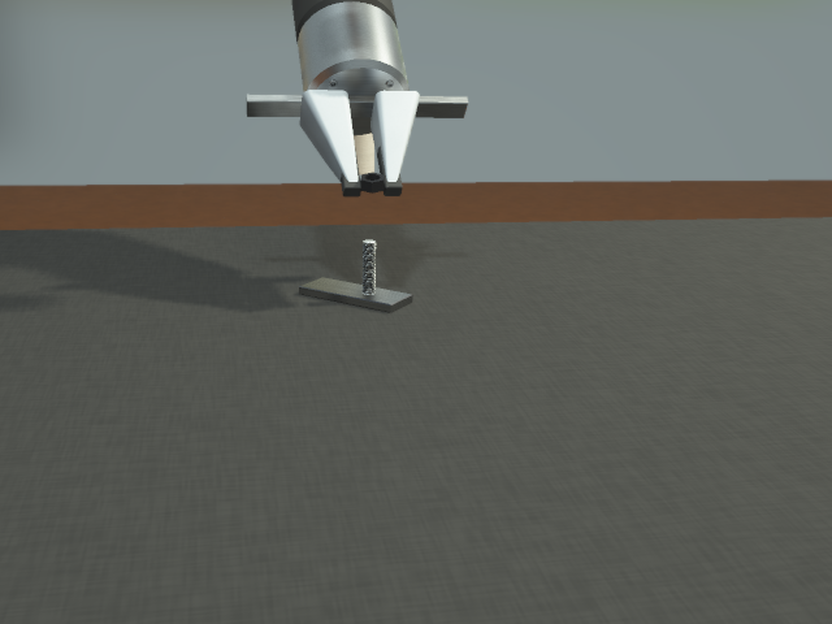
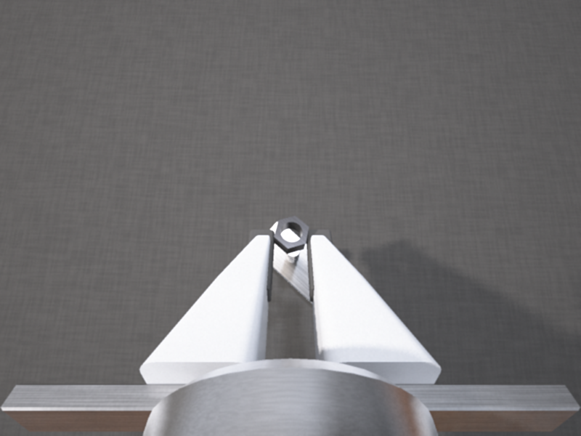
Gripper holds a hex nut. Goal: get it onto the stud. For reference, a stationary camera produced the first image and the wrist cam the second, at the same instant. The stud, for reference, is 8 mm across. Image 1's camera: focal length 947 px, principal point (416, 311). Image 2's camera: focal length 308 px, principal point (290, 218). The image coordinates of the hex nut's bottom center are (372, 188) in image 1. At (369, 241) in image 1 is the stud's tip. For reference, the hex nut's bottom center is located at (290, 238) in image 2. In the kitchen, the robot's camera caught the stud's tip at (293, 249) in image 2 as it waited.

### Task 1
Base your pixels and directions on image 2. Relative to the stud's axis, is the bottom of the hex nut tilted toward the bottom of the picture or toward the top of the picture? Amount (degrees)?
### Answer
13 deg down
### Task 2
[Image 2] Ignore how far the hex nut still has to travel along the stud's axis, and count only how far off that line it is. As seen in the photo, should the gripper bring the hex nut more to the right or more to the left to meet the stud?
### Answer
It should bring it more to the right.
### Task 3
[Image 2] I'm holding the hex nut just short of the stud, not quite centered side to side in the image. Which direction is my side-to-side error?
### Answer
Leftward.
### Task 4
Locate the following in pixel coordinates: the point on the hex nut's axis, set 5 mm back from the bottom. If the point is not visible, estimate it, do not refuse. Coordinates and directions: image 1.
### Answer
(372, 180)
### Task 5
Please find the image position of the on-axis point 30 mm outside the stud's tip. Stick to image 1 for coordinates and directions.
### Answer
(370, 190)
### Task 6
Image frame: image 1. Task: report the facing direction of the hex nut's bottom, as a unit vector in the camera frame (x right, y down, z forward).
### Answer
[-0.02, 0.85, 0.52]
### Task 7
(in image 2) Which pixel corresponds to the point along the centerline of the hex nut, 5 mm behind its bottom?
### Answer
(291, 233)
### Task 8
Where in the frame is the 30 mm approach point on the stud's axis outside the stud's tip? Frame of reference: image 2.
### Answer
(293, 238)
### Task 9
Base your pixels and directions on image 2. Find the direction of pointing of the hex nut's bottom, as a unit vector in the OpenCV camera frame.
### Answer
[-0.06, 0.46, 0.89]
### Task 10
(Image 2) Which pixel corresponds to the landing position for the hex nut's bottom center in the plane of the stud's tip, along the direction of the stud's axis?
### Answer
(290, 249)
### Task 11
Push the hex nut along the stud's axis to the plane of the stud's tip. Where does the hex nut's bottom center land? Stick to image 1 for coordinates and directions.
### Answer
(371, 241)
